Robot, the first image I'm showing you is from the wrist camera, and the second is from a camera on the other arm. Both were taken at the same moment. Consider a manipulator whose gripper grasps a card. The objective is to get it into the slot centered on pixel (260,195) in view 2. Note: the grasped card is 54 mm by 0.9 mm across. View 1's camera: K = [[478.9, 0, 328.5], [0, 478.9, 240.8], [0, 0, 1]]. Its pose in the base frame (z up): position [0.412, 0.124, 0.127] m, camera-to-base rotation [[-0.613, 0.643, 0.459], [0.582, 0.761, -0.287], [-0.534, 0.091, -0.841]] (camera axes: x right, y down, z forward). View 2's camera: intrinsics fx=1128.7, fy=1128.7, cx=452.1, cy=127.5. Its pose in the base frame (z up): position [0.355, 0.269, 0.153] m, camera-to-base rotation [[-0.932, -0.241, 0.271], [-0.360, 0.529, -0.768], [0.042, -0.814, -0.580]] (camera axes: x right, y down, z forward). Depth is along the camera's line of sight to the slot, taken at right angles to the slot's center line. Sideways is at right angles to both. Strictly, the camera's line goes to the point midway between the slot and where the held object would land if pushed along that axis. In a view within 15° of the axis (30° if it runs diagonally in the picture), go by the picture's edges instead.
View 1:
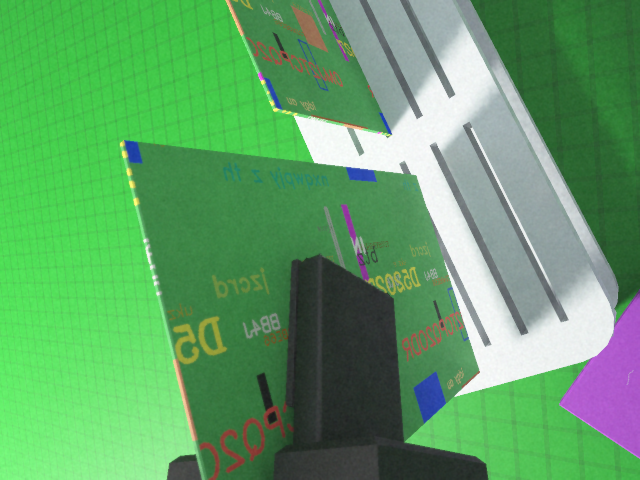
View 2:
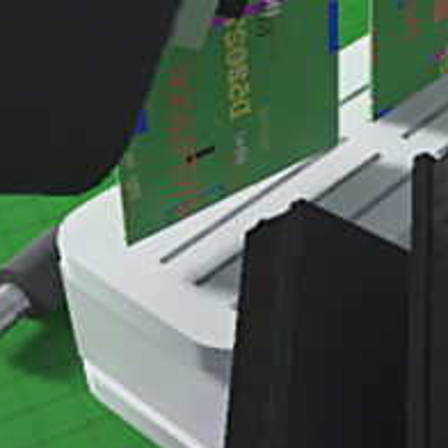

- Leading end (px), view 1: (446, 271)
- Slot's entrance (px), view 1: (443, 251)
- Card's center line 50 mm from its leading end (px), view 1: (342, 303)
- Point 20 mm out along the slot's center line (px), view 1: (415, 260)
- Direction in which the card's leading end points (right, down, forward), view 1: [0.57, -0.06, 0.82]
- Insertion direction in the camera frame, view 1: [0.53, -0.09, 0.84]
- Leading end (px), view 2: (240, 191)
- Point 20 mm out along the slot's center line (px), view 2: (255, 118)
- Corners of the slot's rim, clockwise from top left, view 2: (158, 259), (342, 136), (348, 139), (165, 264)
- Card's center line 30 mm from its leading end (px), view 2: (232, 64)
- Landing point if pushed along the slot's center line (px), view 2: (241, 207)
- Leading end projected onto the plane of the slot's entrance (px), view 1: (451, 269)
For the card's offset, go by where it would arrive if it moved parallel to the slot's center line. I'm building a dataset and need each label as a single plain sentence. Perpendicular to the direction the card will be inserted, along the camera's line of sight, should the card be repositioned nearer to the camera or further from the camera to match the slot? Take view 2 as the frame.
It should be repositioned further from the camera.
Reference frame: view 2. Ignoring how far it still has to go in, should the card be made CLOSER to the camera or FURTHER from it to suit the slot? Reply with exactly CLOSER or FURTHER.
FURTHER
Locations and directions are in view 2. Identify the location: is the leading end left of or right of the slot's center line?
Left
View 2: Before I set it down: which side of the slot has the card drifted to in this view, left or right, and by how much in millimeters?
Left, 4.1 millimeters
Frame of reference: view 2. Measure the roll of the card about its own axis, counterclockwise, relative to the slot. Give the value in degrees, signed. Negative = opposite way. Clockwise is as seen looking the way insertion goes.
-7
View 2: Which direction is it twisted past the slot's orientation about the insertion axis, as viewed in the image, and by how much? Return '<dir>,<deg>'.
clockwise,7
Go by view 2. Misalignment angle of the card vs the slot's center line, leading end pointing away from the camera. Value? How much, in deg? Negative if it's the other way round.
-3
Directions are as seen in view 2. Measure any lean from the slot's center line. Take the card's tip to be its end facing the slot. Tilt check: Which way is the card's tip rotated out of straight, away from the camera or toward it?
The tip is rotated 3° toward the camera.
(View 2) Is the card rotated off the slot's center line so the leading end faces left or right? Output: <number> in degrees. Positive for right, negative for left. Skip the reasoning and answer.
-1
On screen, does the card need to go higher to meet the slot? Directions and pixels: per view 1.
Yes
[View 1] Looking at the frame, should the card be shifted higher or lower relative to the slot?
Higher
